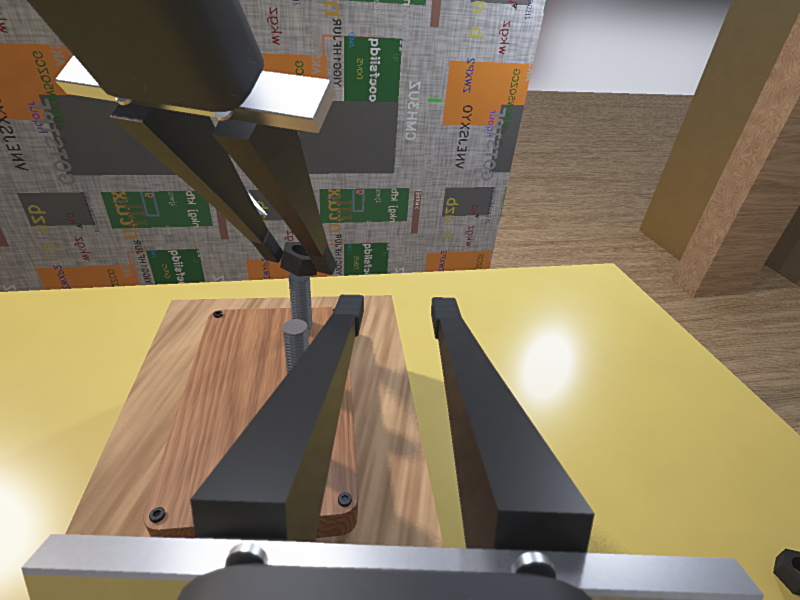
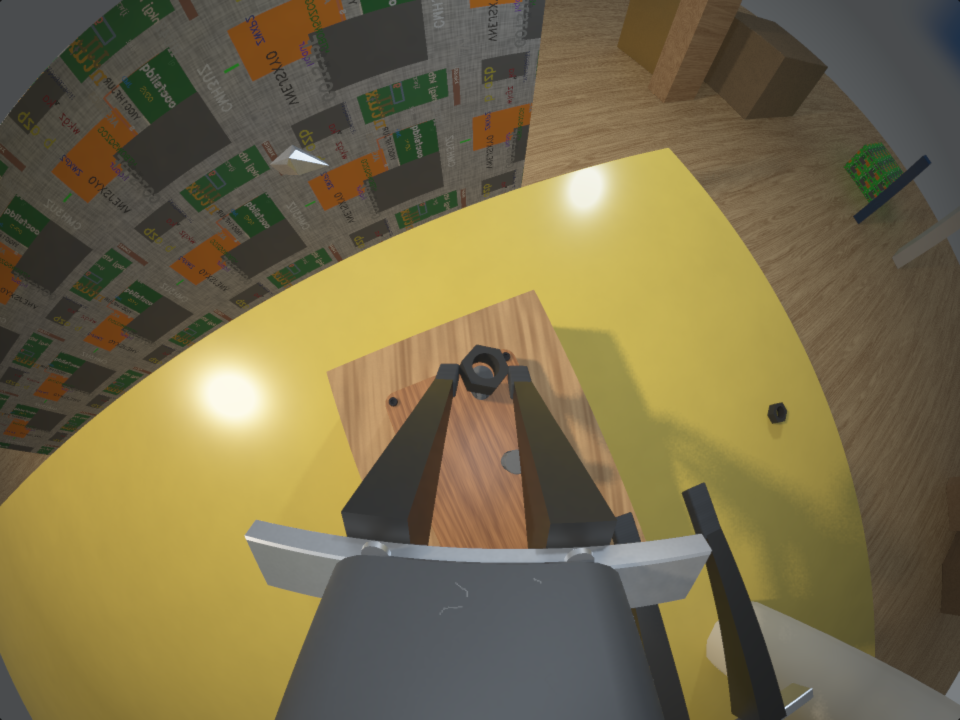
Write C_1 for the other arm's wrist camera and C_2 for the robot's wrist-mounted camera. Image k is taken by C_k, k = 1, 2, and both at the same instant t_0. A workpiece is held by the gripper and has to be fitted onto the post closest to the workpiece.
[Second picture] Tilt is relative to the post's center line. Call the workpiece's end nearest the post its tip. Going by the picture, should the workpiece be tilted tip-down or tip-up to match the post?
tip-up
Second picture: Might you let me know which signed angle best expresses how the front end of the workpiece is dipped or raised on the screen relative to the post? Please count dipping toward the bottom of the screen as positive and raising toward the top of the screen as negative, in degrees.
+11°
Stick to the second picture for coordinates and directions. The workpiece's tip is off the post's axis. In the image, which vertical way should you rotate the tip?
Up
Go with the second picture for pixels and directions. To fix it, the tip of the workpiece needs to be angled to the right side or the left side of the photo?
It needs to be angled to the right side.
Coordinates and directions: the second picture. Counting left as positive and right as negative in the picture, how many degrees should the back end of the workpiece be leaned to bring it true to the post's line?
12°
